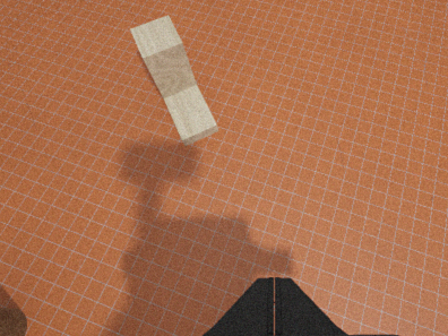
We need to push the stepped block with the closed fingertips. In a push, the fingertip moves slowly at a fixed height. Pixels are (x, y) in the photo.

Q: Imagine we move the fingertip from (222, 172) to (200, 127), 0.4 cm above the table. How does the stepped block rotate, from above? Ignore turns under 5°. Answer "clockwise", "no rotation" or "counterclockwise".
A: no rotation
